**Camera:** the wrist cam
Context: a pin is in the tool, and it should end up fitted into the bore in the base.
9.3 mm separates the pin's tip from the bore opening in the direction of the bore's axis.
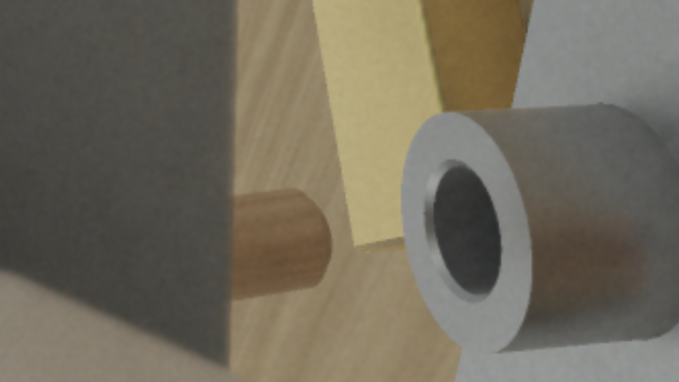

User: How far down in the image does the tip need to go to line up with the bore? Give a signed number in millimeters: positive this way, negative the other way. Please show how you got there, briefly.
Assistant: Tip at [314, 235], bore at [460, 230]
Gap along the axis ≈ 9.3 mm
Pushed straight in, it lands at [432, 226]
Its miss has a component of 5.4 px up in the image
Scale that way ≈ 14.71 px/mm
Offset = 5.4 / 14.71 = 0.4 mm
Answer: +0.4
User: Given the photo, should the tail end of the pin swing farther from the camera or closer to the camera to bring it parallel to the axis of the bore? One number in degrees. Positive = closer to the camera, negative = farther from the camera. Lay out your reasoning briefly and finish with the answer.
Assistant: Tip at [314, 235]
10 mm back along its center line: [188, 254]
If it were straight, that would be at [181, 244]
The difference has a component of 4.6 px closer to the camera
At about 4.91 px/mm, that's 4.6 / 4.91 = 0.9 mm
Its tail end leans asin(0.9 / 10) = 5° that way, so its tip points farther from the camera
Answer: -5
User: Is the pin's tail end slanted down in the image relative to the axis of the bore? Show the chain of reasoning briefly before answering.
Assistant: Tip at [314, 235]
10 mm back along its center line: [188, 254]
If it were straight, that would be at [181, 244]
The difference has a component of 10.5 px down in the image
At about 15.13 px/mm, that's 10.5 / 15.13 = 0.7 mm
Its tail end leans asin(0.7 / 10) = 4° that way, so its tip points up in the image
Answer: Yes
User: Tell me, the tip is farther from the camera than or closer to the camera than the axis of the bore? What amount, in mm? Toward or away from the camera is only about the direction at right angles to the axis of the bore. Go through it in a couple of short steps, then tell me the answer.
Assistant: Tip at [314, 235], bore at [460, 230]
Gap along the axis ≈ 9.3 mm
Pushed straight in, it lands at [432, 226]
Its miss has a component of 27.8 px farther from the camera
Scale that way ≈ 7.34 px/mm
Offset = 27.8 / 7.34 = 3.8 mm
Answer: Farther, 3.8 mm
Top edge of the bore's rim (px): [450, 166]
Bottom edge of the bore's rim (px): [471, 295]
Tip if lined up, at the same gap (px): [338, 238]
